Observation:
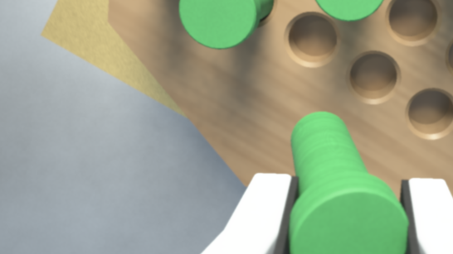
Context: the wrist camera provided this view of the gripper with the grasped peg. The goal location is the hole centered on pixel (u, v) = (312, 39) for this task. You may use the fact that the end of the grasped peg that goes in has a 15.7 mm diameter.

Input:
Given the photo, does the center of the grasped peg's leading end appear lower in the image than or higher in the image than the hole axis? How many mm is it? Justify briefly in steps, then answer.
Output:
Tip at [319, 136], hole at [312, 39]
Gap along the axis ≈ 44.3 mm
Pushed straight in, it lands at [329, 89]
Its miss has a component of 49.4 px down in the image
Scale that way ≈ 2.64 px/mm
Offset = 49.4 / 2.64 = 18.7 mm
Answer: Lower, 18.7 mm

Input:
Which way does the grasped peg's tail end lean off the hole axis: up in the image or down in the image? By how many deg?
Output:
Down, 1°

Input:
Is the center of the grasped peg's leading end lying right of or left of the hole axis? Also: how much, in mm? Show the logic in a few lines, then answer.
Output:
Tip at [319, 136], hole at [312, 39]
Gap along the axis ≈ 44.3 mm
Pushed straight in, it lands at [329, 89]
Its miss has a component of 16.0 px right
Scale that way ≈ 2.72 px/mm
Offset = 16.0 / 2.72 = 5.9 mm
Answer: Right, 5.9 mm

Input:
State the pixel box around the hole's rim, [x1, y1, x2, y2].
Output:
[287, 15, 336, 63]

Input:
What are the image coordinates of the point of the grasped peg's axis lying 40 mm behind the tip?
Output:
[345, 220]
